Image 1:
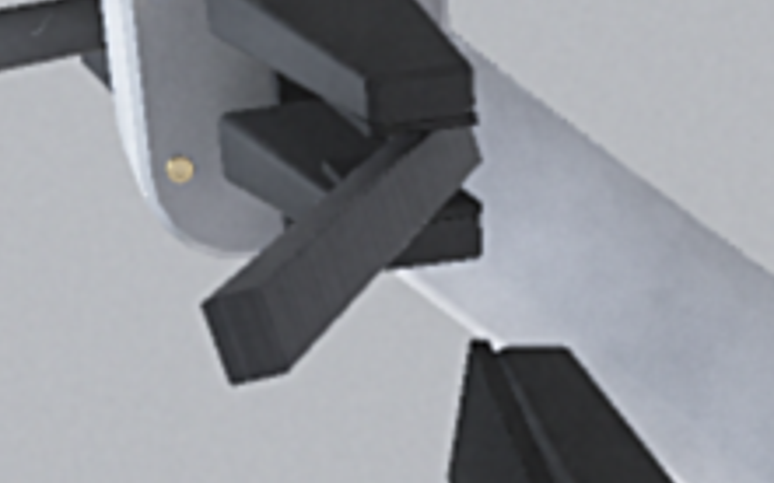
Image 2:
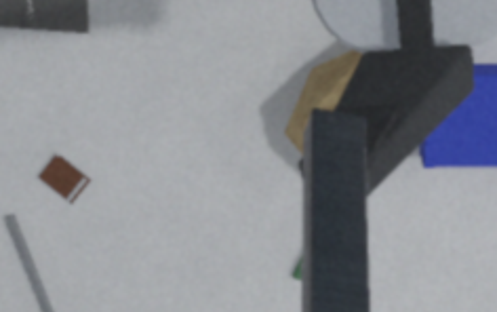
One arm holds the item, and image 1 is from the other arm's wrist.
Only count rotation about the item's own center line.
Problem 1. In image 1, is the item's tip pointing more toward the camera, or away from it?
toward
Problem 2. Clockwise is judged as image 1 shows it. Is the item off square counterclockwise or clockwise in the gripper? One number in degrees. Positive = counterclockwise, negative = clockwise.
15
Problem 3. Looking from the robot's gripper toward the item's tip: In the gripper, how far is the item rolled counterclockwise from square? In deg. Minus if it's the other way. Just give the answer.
-15
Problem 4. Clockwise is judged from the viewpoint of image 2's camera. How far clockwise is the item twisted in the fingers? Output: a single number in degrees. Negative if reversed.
15
